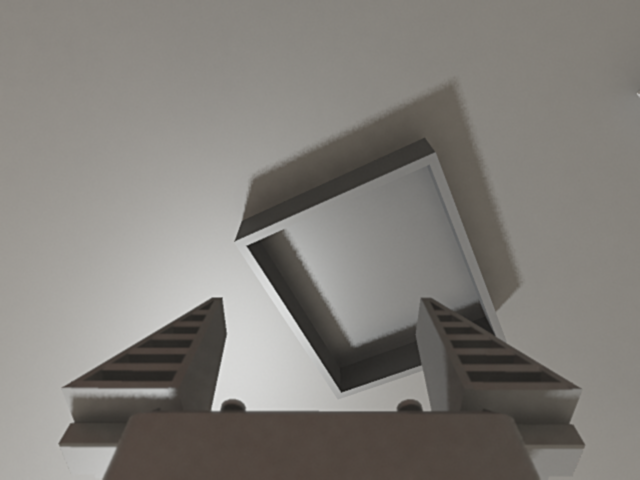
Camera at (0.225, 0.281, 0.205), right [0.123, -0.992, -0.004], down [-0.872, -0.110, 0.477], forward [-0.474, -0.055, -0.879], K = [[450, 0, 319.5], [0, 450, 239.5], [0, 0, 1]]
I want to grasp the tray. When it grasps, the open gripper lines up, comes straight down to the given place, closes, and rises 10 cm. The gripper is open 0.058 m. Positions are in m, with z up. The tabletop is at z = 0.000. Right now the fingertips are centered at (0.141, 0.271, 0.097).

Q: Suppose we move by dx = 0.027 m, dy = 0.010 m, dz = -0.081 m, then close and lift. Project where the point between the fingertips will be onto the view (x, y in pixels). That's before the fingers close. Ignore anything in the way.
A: (305, 146)

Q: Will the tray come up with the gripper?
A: No.
